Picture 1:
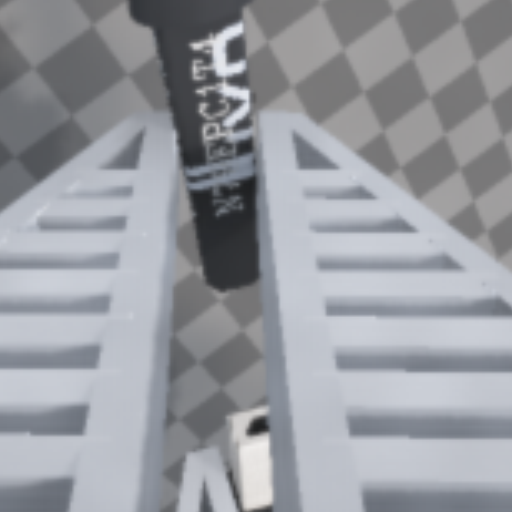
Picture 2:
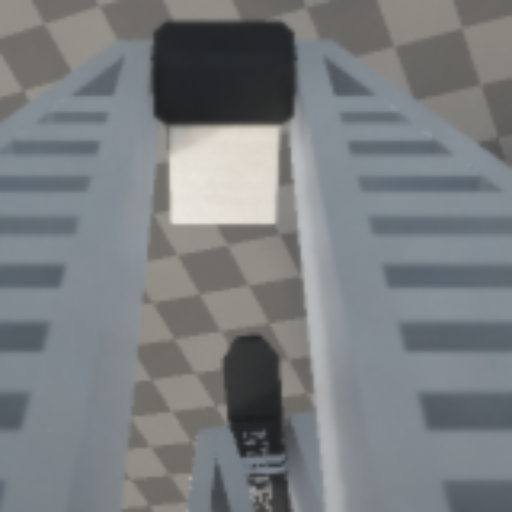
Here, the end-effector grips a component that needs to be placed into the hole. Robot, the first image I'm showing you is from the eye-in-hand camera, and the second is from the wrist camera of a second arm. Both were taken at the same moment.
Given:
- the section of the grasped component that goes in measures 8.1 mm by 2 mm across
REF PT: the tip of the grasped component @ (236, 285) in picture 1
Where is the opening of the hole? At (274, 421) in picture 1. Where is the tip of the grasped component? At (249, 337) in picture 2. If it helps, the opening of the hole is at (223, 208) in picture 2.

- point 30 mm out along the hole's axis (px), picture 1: (268, 268)
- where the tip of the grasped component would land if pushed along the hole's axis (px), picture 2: (252, 194)
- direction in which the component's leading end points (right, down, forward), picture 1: [0.12, 0.72, 0.69]
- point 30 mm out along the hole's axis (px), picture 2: (223, 376)
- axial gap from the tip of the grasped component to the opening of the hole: 25.4 mm
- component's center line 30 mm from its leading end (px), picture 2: (261, 489)
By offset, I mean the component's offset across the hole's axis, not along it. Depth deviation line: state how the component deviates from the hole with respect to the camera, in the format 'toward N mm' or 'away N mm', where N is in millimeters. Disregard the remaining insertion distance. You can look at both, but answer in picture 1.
away 2.0 mm
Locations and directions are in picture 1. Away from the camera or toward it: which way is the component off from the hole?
away
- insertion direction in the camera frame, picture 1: [0.07, 0.80, 0.60]
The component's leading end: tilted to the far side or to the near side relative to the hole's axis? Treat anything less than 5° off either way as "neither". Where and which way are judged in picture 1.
far side
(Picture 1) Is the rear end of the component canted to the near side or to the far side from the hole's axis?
near side
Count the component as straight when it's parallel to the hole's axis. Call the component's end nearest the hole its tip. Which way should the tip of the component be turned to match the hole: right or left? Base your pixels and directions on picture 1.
Left
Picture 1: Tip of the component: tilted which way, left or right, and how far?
3° to the right
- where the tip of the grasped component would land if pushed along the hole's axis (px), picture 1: (245, 411)
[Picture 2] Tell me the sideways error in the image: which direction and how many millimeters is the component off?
Right, 3.5 mm
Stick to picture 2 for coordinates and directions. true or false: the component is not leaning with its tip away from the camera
false
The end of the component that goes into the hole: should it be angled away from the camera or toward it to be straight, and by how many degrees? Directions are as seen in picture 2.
Toward the camera, 6°
